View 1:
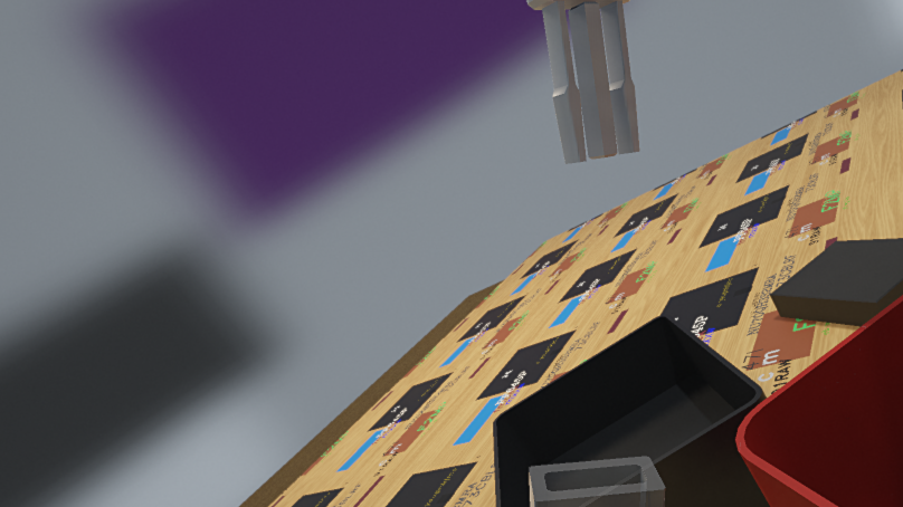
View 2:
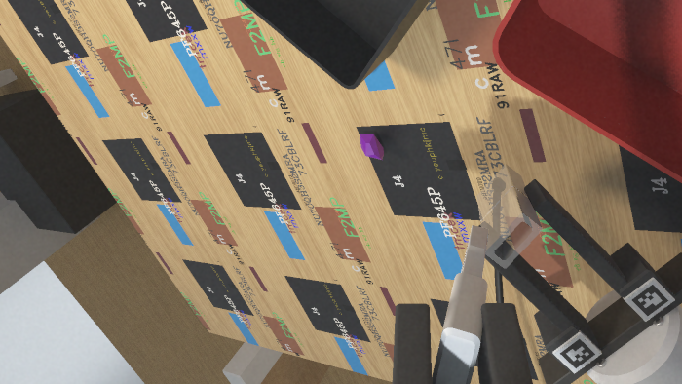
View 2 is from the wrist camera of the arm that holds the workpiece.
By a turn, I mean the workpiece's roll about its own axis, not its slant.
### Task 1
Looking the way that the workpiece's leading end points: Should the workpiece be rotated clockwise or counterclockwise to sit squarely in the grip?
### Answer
Counterclockwise
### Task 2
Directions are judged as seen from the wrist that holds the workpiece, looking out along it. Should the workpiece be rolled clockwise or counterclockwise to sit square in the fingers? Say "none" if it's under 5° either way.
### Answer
Counterclockwise
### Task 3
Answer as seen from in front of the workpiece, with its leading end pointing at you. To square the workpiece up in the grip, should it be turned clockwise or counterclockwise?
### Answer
Clockwise
